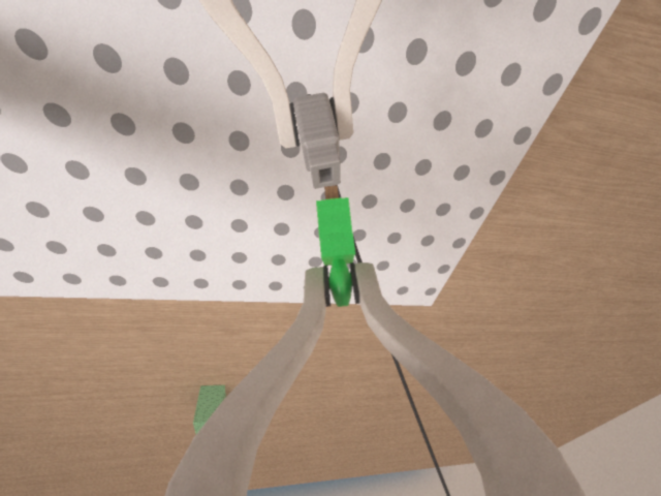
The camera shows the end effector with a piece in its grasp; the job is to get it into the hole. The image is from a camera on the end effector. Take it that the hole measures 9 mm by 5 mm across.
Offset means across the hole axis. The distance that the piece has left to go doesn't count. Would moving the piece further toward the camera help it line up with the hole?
No
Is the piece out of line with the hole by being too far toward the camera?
Yes
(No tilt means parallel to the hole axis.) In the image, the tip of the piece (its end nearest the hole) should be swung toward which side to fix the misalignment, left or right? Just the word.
left
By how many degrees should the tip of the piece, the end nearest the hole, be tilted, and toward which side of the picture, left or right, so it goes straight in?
6.3° to the left
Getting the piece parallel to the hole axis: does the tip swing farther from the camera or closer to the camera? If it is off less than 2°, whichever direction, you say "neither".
farther
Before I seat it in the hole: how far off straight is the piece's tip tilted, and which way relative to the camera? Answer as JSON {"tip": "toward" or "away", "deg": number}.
{"tip": "toward", "deg": 7.8}
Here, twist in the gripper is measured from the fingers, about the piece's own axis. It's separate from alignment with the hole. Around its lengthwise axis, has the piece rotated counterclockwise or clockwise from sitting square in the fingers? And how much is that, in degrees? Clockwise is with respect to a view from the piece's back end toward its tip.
0.0°
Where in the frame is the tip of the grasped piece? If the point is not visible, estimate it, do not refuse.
[331, 190]
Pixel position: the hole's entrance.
[326, 176]
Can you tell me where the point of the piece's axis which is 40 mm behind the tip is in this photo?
[342, 298]
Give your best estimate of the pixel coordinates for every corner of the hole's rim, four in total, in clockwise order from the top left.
[319, 170], [332, 168], [332, 181], [320, 184]
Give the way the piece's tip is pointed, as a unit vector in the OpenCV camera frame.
[-0.09, -0.98, 0.20]
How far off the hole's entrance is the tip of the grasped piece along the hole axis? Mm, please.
7.8 mm
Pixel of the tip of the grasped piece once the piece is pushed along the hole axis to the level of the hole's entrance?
[327, 173]
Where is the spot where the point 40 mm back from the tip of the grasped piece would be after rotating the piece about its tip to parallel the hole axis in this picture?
[354, 295]
